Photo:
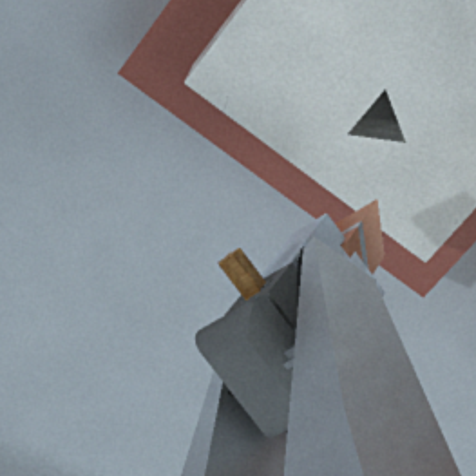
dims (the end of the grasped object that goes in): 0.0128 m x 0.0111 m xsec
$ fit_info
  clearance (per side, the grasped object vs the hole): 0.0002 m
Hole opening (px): (379, 122)
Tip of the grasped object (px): (364, 226)
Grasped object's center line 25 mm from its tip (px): (324, 283)
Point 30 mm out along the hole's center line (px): (389, 164)
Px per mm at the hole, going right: 4.5
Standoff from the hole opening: 27 mm
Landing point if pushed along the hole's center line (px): (358, 181)

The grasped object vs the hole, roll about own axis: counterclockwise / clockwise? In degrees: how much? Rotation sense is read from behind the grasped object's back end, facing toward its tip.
14° clockwise

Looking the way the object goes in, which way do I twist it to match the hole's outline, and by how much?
Counterclockwise, 14°

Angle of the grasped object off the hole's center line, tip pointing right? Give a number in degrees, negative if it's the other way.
20

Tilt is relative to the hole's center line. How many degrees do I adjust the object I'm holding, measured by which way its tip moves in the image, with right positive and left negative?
-20°

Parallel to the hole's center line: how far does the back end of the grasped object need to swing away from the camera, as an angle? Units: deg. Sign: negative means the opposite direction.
-1

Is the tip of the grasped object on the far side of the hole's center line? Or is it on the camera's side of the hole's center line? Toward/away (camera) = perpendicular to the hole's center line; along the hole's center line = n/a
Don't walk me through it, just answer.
Far side

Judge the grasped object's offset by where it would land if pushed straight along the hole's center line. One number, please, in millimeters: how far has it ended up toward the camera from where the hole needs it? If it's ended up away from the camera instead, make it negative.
-13 mm
